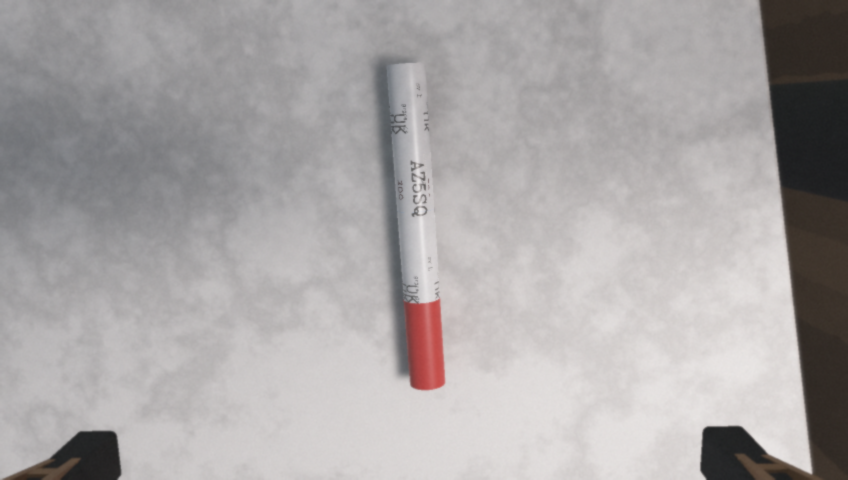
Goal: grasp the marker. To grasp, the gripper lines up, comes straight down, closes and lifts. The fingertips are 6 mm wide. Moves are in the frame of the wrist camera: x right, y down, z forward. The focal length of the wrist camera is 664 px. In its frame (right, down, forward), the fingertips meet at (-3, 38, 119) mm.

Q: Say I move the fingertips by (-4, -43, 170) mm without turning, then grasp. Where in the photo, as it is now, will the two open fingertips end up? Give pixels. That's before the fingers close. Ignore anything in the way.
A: (288, 229) and (526, 225)

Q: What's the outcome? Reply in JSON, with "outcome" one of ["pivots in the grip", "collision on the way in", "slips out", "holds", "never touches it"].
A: {"outcome": "holds"}
